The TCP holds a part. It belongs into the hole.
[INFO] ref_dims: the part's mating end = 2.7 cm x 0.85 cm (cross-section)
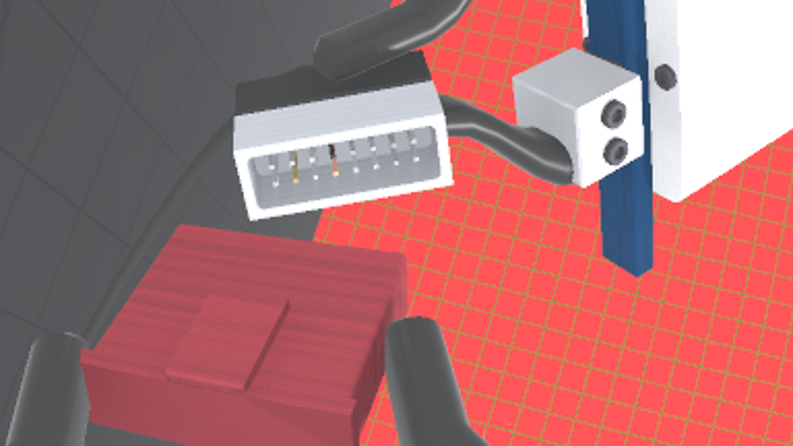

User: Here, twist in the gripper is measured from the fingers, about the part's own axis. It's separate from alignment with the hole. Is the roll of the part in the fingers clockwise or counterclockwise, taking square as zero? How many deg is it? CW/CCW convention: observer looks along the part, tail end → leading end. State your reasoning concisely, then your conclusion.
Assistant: Across its leading end, its midline runs from (183, 250) to (408, 282)
Square in the fingers, that would run from (182, 244) to (408, 288)
So it's rolled about 4° counterclockwise
=> 4° counterclockwise

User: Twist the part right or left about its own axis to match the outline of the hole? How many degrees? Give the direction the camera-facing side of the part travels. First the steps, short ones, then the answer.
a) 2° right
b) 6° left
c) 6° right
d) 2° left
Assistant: Across its leading end, its midline runs from (183, 250) to (408, 282)
Matched to the hole, that would run from (185, 260) to (407, 272)
So it's rolled about 6° right
=> b

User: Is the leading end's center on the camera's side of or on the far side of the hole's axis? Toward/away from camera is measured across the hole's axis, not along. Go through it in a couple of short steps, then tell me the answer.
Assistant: Leading end at (291, 266), hole at (345, 168)
Gap along the axis ≈ 33.9 mm
Pushed straight in, it lands at (285, 126)
Its miss has a component of 47.4 px towards the camera
Scale that way ≈ 6.12 px/mm
Offset = 47.4 / 6.12 = 7.7 mm
=> camera's side

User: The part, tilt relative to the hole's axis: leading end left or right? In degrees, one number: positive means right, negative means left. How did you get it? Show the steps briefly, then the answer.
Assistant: Leading end at (291, 266)
20 mm back along its center line: (227, 389)
If it were straight, that would be at (297, 385)
The difference has a component of 71.0 px left
At about 10.17 px/mm, that's 71.0 / 10.17 = 7.0 mm
Its tail end leans asin(7.0 / 20) = 20° that way, so its leading end points right
=> 20

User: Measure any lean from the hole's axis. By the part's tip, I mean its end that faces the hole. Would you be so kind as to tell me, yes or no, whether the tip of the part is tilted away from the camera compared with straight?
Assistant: No

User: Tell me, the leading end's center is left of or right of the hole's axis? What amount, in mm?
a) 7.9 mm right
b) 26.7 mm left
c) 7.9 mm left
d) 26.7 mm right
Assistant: c

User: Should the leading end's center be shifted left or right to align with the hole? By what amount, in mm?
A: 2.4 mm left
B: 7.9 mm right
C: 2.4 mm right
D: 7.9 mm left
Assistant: B
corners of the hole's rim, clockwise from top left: (245, 158), (434, 124), (442, 177), (258, 210)
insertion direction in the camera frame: [0.00, -0.45, 0.89]
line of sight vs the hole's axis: 30°
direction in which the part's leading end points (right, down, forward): [0.34, -0.49, 0.80]
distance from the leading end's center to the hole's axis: 11.1 mm
